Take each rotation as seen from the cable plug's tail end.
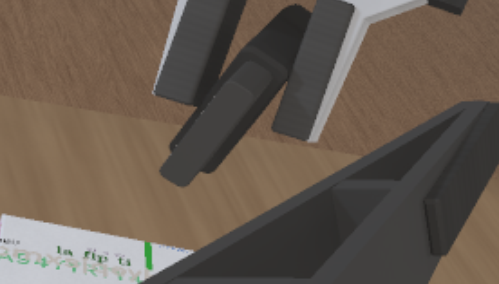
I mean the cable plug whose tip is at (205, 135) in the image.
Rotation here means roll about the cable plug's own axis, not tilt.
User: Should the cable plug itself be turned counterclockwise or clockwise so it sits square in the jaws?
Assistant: Clockwise
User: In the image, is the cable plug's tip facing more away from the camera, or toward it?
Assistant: Toward
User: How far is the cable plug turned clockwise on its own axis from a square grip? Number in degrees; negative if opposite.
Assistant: -19
